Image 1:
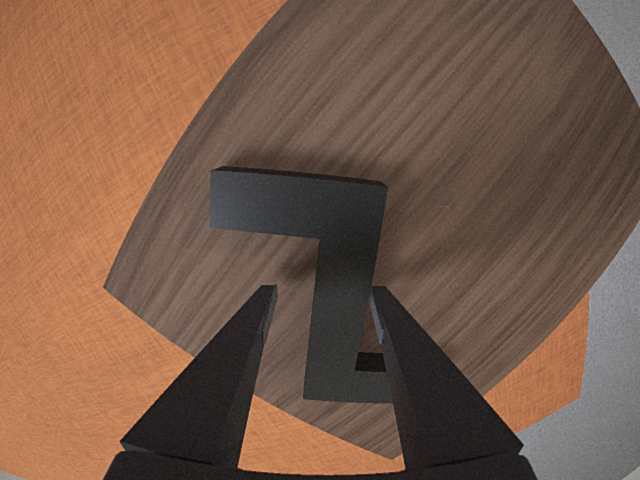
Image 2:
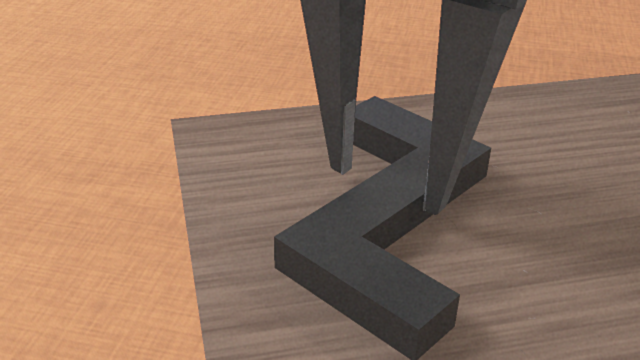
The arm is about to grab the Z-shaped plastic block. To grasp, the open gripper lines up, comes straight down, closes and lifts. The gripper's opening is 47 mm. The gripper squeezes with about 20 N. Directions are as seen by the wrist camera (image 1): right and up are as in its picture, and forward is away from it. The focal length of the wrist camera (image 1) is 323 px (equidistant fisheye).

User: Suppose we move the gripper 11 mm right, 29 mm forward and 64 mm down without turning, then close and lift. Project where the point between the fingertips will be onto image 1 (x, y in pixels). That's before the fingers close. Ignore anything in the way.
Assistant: [339, 381]

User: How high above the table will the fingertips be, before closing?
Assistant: 3 mm

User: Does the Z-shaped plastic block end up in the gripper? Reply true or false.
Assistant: false
